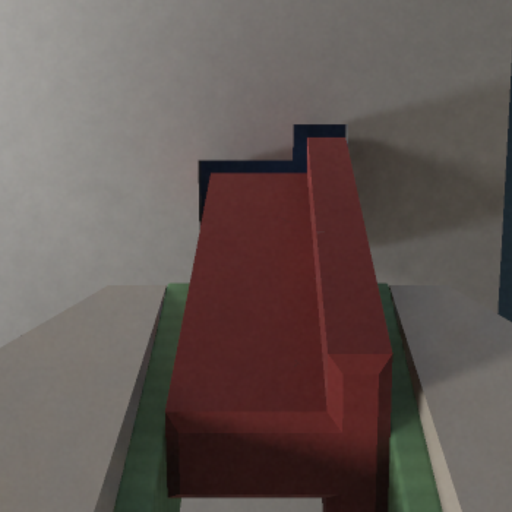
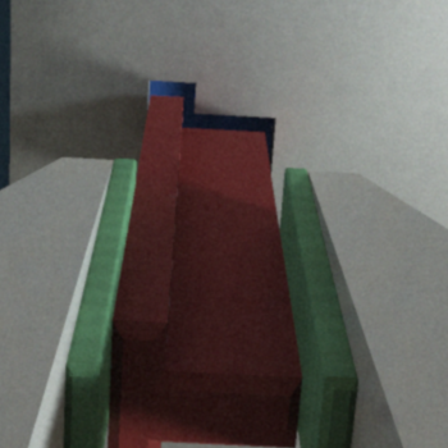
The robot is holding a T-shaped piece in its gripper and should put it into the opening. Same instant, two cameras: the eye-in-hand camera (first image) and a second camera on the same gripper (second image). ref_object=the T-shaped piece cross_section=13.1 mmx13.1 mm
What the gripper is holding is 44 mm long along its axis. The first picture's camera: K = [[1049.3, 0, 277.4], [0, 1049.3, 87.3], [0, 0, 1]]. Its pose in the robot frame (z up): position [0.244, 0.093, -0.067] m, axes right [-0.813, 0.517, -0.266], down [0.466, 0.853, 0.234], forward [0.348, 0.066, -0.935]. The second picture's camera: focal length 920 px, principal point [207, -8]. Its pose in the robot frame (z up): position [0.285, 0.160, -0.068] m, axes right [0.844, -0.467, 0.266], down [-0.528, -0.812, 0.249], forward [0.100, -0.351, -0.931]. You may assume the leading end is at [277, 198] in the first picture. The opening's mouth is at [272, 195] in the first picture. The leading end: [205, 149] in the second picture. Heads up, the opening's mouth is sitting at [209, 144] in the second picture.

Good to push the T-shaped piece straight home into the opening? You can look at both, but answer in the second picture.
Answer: Yes. It's lined up and straight, so slide it straight in.
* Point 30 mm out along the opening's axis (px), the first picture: [271, 338]
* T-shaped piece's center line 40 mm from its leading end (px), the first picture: [277, 422]
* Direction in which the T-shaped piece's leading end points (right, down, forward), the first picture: [0.00, -0.24, 0.97]
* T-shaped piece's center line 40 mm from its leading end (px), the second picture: [204, 375]
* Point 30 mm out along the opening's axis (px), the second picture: [210, 288]
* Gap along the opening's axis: 1.2 mm
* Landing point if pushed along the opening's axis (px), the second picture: [205, 145]
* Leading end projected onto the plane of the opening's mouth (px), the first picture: [277, 194]
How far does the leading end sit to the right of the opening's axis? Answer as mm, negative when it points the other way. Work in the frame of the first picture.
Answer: 0.5
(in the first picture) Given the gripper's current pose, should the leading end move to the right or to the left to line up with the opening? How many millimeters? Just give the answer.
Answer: Left, 0.5 mm
